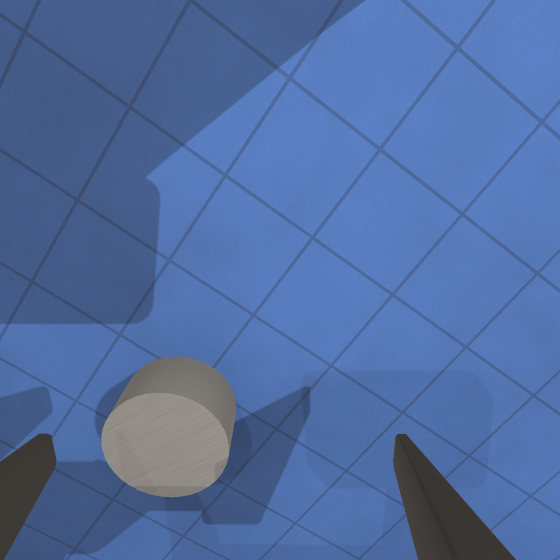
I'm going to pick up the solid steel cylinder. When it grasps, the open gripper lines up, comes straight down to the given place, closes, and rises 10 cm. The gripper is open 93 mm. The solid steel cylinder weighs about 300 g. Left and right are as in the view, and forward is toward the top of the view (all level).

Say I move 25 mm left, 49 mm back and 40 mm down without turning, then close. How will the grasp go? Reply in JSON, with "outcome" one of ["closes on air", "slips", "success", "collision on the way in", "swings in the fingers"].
{"outcome": "slips"}
